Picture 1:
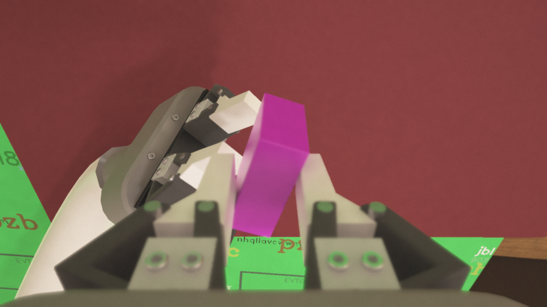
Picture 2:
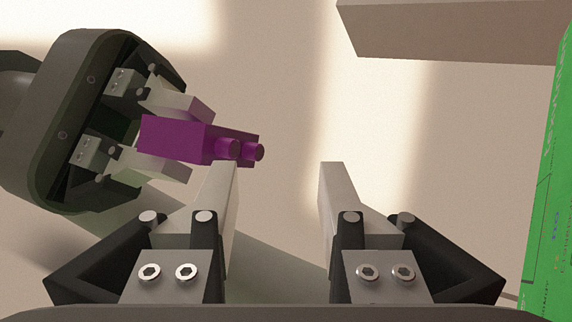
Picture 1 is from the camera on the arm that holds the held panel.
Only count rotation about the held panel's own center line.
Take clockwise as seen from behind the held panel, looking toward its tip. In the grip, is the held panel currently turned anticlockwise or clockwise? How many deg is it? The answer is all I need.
17° clockwise

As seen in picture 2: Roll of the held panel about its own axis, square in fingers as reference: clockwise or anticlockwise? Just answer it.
anticlockwise
